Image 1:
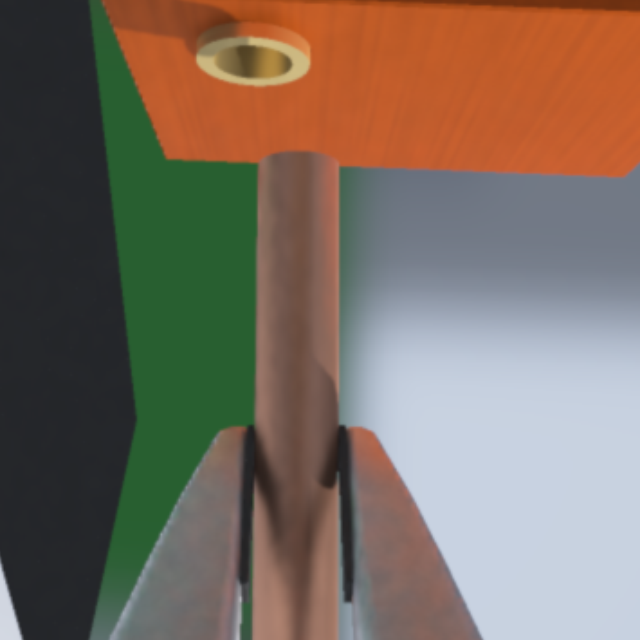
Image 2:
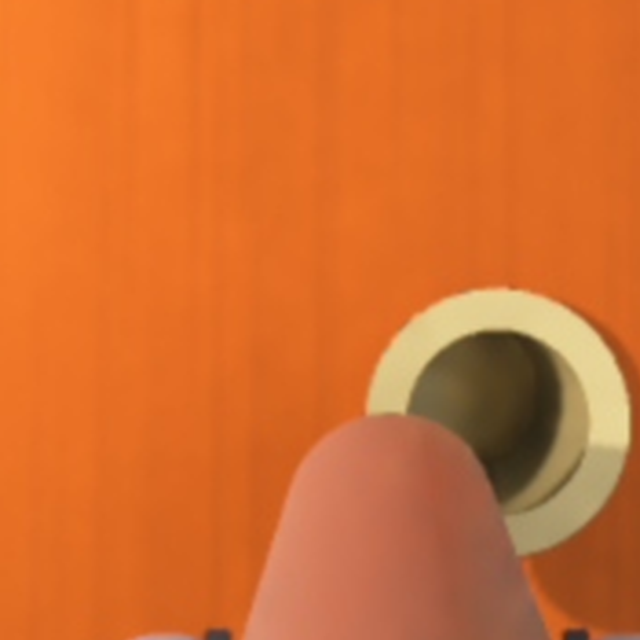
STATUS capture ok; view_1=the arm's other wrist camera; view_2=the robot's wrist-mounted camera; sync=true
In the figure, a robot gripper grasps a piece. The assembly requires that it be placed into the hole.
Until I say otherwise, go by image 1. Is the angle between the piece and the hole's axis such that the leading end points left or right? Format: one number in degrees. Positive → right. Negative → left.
-2
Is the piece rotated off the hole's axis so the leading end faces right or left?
left
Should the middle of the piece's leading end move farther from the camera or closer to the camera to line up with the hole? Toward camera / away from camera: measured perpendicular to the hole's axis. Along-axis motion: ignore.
farther
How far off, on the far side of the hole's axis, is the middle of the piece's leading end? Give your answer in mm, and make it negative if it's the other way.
-3.5
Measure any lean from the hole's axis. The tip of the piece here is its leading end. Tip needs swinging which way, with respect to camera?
Toward the camera.
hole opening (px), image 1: [252, 62]
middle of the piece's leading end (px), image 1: [298, 165]
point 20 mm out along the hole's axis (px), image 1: [245, 219]
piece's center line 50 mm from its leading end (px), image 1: [295, 588]
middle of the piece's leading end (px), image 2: [390, 518]
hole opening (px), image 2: [498, 422]
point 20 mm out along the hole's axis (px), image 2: [540, 458]
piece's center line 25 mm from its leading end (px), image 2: [394, 635]
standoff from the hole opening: 14.0 mm
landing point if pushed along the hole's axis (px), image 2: [380, 485]
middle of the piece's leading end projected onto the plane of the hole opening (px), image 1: [303, 53]
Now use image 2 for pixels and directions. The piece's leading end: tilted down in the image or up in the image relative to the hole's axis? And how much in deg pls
up, 2°
